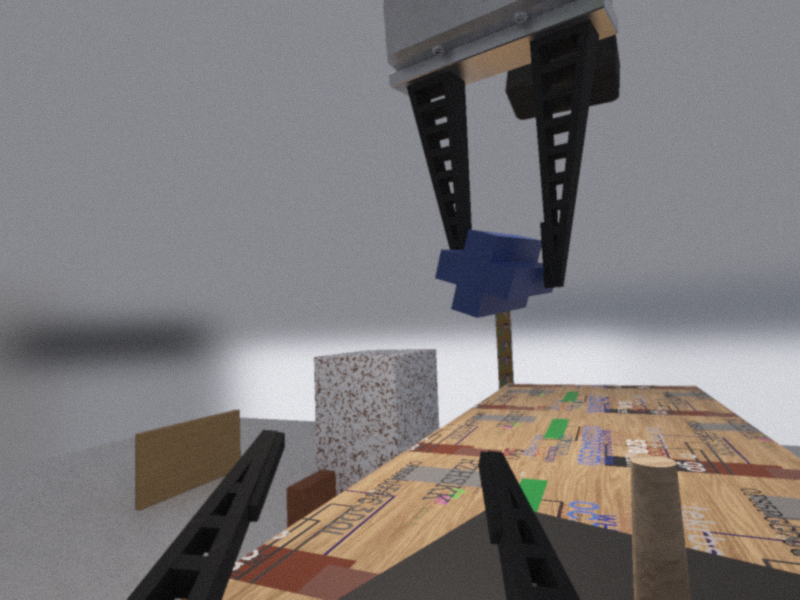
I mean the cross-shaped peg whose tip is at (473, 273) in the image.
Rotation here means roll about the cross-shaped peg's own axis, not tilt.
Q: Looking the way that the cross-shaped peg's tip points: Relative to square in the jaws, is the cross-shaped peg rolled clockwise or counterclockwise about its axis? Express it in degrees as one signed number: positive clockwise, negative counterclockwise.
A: -19
